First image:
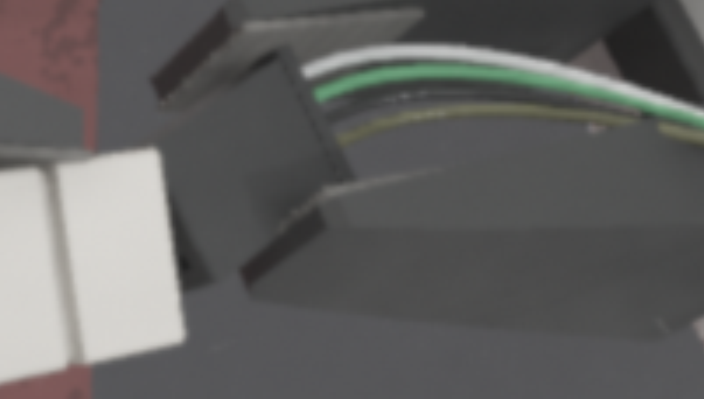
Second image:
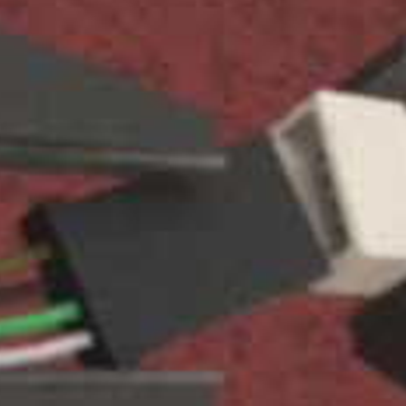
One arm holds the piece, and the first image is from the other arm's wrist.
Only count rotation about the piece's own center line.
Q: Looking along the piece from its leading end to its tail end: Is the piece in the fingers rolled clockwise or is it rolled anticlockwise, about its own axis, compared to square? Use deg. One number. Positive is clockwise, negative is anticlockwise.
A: 16

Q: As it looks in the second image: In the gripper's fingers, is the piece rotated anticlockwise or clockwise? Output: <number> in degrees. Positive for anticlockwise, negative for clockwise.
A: 16

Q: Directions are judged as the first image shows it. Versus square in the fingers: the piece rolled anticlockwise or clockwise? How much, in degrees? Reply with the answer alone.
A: 16° clockwise
